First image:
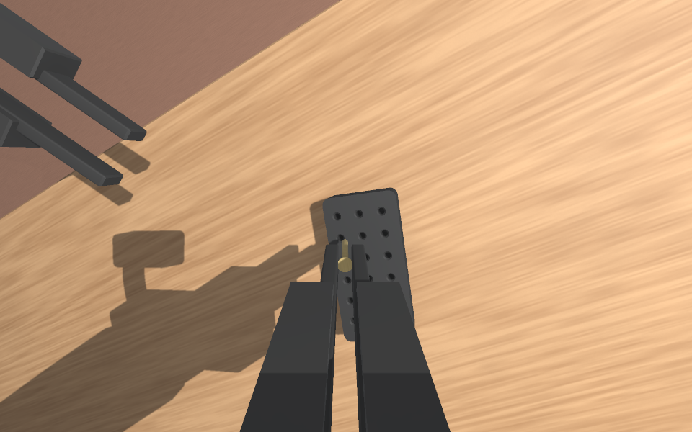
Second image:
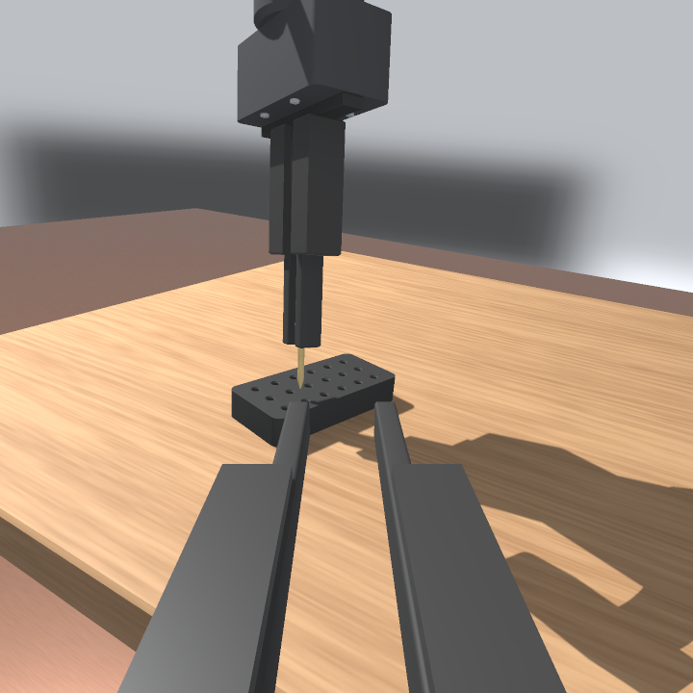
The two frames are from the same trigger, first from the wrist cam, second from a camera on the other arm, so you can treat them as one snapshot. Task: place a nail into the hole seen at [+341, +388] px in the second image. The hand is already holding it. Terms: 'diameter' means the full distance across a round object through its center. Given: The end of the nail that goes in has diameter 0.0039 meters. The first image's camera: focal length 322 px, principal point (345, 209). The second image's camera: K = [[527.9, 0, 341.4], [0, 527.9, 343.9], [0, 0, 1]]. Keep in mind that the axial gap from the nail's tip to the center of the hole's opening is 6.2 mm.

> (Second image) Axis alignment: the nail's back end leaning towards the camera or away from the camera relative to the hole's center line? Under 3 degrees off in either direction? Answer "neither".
Away
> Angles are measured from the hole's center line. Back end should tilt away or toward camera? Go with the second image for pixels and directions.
toward
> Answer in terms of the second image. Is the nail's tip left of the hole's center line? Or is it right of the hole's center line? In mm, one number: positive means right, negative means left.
-25.5
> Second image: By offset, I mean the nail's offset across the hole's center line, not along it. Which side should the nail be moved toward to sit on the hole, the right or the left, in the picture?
right
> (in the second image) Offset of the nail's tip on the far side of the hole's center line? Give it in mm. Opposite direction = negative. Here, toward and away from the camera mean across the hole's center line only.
-17.5
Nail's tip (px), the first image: (345, 239)
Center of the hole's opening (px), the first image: (347, 280)
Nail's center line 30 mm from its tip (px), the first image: (345, 257)
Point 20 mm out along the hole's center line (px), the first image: (340, 292)
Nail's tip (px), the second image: (300, 388)
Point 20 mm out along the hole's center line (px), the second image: (344, 359)
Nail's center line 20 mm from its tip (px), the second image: (301, 356)
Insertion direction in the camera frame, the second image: [-0.07, 0.93, 0.36]
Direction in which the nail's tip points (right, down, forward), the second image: [-0.03, 0.99, 0.15]
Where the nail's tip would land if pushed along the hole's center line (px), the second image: (299, 398)
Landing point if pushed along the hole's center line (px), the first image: (346, 236)
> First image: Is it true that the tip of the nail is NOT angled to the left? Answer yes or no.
no
